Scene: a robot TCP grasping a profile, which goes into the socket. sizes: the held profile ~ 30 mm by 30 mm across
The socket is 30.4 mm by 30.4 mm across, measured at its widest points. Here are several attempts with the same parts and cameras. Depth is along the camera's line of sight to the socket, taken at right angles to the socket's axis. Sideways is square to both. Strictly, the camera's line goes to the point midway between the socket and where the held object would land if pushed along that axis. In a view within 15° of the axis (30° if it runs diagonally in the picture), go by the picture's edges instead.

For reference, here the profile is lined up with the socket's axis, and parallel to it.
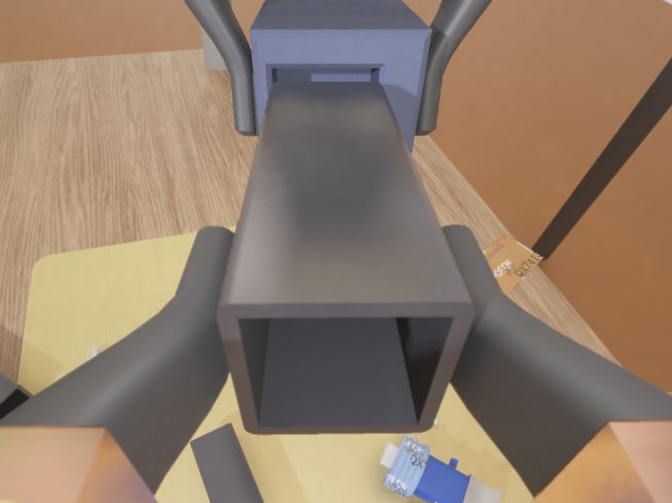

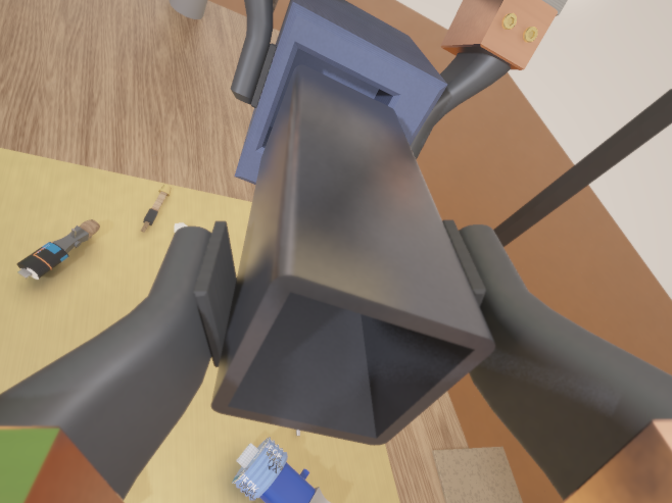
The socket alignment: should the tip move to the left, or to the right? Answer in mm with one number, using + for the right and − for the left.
0.0
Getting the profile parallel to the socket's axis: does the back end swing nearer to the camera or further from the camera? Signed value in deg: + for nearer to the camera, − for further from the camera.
0
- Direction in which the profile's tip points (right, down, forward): [-0.01, -0.68, 0.73]

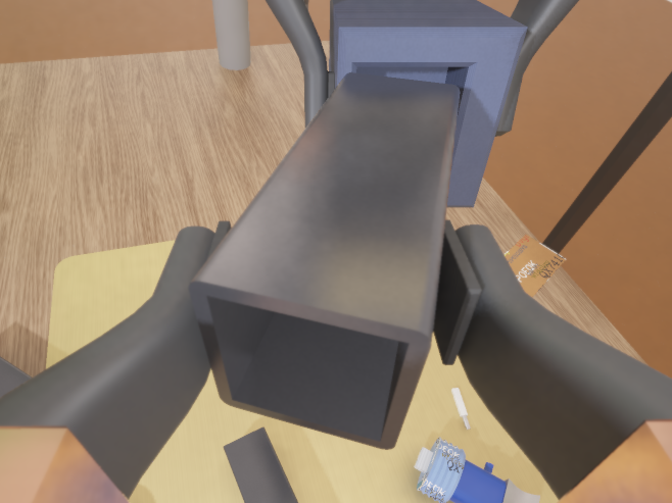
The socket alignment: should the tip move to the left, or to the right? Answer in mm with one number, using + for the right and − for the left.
4.5
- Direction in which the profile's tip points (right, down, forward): [0.28, -0.68, 0.68]

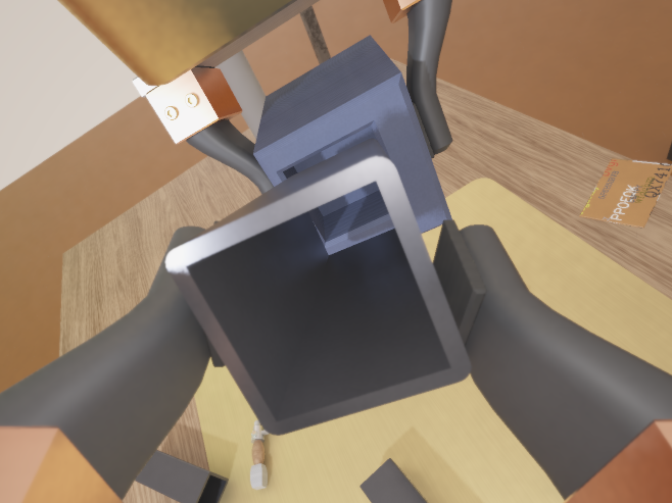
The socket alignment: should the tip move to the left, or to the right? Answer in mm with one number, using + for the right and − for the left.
0.0
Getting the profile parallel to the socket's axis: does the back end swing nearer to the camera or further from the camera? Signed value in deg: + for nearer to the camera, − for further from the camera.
-20
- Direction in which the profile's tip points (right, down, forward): [0.11, -0.37, 0.92]

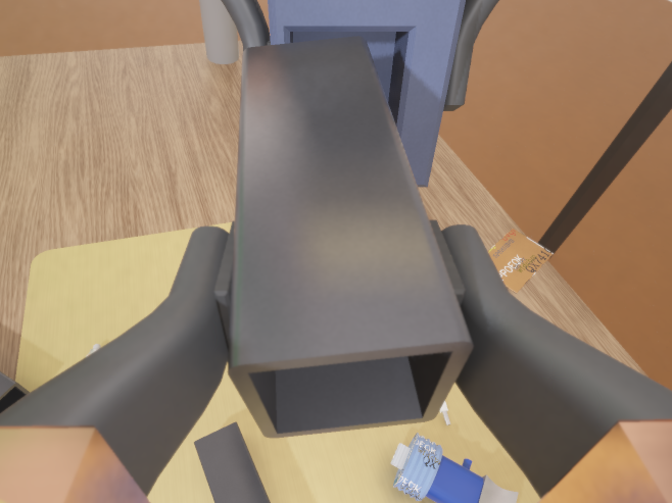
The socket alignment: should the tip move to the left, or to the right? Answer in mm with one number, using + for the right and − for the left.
10.4
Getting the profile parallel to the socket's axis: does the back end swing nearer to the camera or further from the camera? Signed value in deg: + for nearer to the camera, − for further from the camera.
12
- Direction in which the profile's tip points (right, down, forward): [-0.09, -0.81, 0.58]

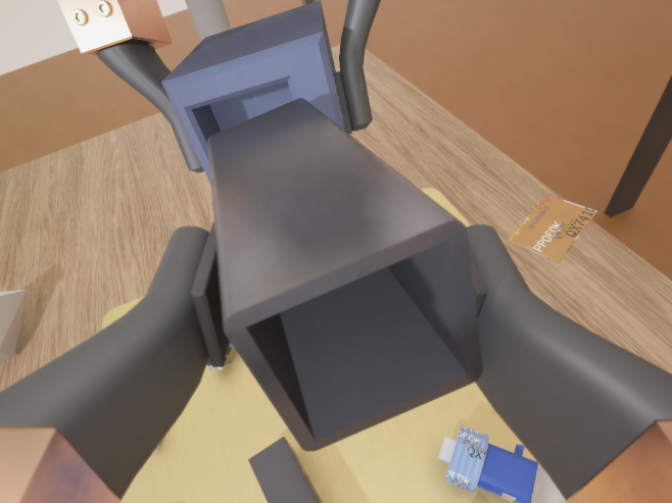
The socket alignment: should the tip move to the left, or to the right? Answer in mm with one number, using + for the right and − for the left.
-7.0
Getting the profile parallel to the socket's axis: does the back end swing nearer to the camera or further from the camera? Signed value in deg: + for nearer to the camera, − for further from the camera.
-11
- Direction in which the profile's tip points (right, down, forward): [-0.24, -0.55, 0.80]

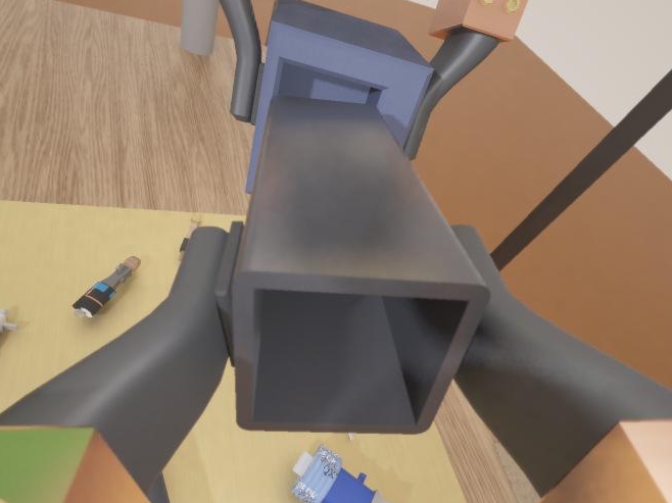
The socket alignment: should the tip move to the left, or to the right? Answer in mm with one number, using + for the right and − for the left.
0.9
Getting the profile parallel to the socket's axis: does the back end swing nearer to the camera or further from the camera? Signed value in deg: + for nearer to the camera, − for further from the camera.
-3
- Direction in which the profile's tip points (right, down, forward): [-0.04, -0.61, 0.79]

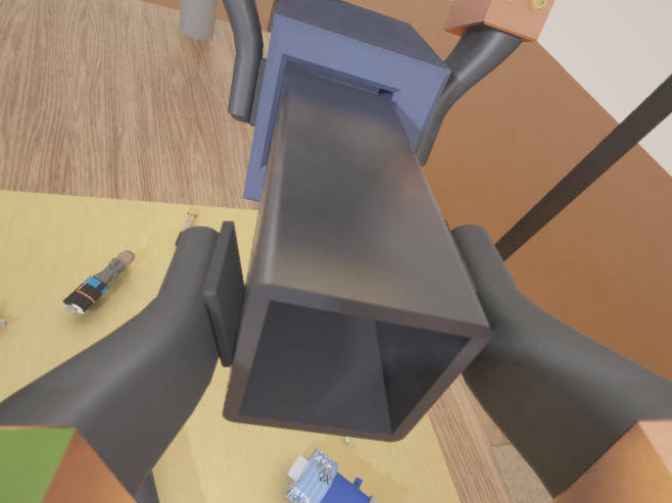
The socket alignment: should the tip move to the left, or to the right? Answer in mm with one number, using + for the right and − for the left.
0.0
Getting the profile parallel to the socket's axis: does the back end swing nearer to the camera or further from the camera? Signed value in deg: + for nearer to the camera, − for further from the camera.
0
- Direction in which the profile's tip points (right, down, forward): [-0.01, -0.68, 0.73]
